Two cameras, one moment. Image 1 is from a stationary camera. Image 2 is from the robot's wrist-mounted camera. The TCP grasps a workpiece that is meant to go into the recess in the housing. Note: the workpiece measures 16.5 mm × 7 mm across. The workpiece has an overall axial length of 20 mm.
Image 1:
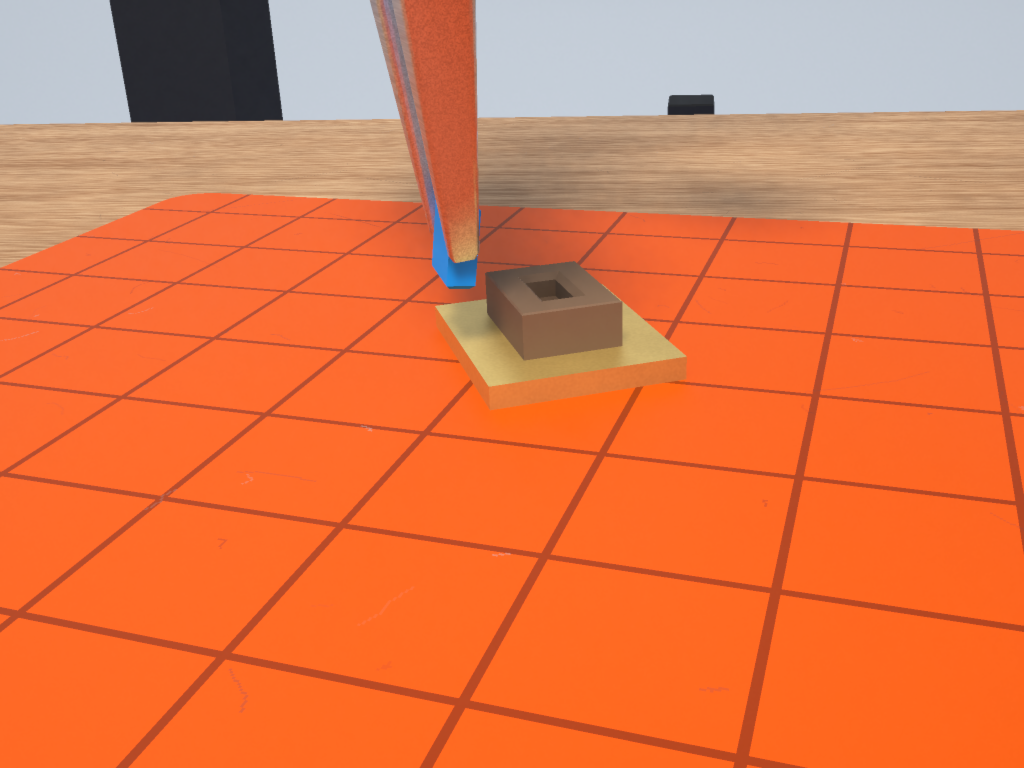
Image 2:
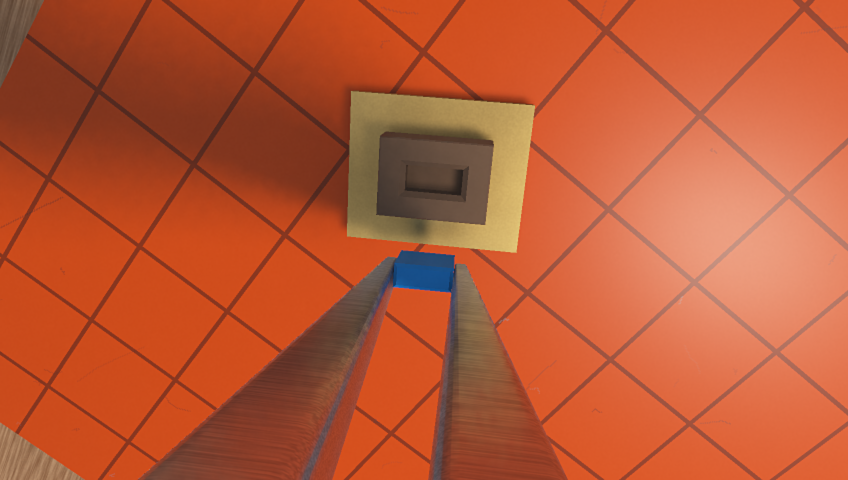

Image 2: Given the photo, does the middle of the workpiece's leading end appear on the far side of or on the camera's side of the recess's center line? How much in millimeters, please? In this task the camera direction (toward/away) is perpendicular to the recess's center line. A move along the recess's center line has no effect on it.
far side, 24.1 mm
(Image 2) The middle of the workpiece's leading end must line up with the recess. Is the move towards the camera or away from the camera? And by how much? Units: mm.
towards, 24.1 mm
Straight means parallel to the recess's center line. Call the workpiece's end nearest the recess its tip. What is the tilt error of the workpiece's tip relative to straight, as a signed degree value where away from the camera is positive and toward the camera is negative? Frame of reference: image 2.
+7°
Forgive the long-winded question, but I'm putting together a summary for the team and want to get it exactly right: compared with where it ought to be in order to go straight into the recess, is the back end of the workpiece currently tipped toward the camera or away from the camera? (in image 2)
Toward
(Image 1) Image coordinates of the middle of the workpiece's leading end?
(452, 279)
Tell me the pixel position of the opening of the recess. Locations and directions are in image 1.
(550, 285)
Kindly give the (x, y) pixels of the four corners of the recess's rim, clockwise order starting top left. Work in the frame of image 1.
(525, 277), (555, 273), (577, 294), (545, 298)
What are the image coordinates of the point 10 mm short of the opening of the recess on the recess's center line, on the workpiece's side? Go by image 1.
(549, 246)
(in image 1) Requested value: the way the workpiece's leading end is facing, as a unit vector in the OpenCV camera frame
[-0.09, 0.92, 0.38]
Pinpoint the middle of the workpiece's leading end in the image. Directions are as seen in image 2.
(427, 262)
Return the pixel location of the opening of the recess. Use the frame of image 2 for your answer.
(433, 181)
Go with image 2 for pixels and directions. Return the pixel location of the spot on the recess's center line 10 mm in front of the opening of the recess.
(430, 188)
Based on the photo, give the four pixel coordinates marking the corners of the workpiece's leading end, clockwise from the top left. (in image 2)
(404, 252), (451, 257), (449, 273), (403, 268)
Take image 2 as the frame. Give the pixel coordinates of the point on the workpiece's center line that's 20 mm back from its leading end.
(422, 278)
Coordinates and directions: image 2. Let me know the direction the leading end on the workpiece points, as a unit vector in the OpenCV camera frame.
[0.07, -0.18, 0.98]
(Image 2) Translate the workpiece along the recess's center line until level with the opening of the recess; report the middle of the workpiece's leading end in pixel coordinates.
(428, 257)
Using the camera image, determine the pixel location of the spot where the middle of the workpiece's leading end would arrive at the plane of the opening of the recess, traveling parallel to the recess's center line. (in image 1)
(454, 298)
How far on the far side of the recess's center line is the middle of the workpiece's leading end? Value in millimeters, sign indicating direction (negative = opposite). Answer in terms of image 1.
-6.6
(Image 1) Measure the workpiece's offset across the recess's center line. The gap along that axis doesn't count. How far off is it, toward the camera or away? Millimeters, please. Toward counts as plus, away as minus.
+6.6 mm
